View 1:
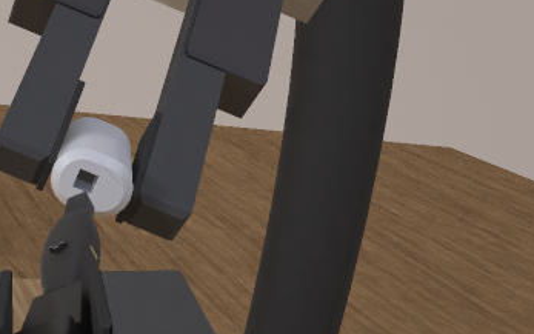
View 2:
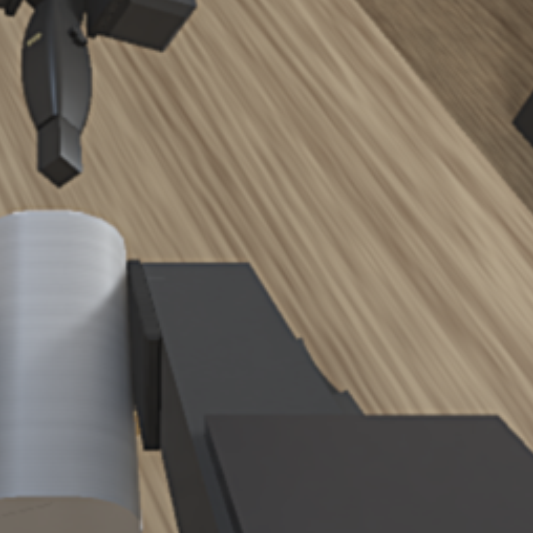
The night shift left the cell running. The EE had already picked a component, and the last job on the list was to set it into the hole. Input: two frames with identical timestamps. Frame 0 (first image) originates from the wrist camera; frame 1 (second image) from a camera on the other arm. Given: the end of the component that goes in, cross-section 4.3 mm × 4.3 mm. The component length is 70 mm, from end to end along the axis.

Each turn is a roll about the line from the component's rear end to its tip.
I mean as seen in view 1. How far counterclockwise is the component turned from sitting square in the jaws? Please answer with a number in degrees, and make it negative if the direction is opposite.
26
